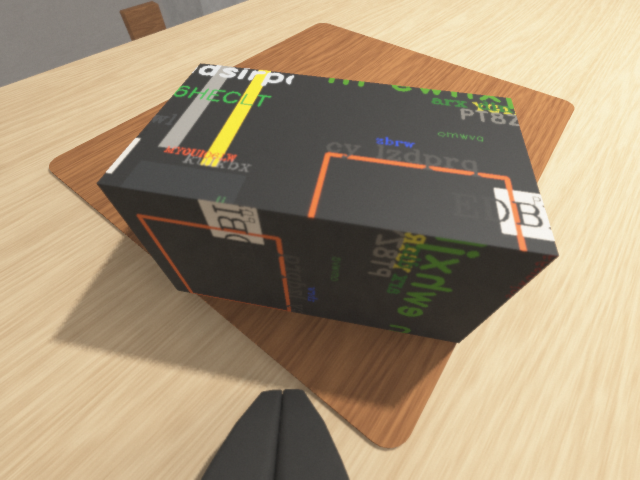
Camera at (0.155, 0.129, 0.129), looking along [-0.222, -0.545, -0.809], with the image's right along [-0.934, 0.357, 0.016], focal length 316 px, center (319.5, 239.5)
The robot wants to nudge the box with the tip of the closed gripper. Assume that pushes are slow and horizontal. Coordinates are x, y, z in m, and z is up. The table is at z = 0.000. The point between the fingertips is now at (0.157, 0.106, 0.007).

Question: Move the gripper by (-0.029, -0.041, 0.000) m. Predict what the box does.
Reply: It slides along with almost no turn.

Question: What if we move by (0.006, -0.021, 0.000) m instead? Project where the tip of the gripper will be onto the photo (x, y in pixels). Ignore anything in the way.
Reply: (251, 346)
